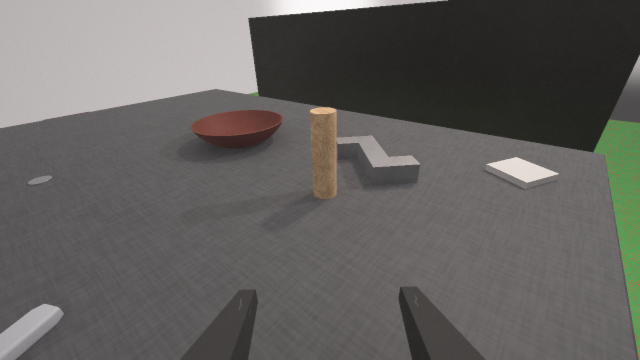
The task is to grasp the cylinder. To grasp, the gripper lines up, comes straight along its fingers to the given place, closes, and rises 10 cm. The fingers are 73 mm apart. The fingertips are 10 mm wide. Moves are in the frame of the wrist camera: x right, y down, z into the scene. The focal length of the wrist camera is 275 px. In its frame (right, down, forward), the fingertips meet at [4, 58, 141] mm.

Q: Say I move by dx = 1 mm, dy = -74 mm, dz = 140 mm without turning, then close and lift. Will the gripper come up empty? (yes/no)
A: yes

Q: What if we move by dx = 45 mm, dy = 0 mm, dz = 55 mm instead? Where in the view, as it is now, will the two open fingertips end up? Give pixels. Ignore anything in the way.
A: [336, 262] and [439, 260]

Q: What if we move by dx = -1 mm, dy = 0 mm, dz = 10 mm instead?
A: [259, 286] and [392, 284]

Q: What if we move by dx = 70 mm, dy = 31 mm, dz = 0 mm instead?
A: [393, 355] and [536, 353]

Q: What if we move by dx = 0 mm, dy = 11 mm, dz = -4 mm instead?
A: [254, 320] and [401, 317]

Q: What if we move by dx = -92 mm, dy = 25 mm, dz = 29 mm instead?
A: [119, 316] and [236, 314]

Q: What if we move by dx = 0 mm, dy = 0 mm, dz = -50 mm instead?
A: [221, 358] and [443, 355]

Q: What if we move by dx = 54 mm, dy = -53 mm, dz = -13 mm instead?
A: [366, 192] and [525, 188]

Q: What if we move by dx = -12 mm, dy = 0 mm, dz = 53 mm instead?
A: [256, 263] and [360, 261]
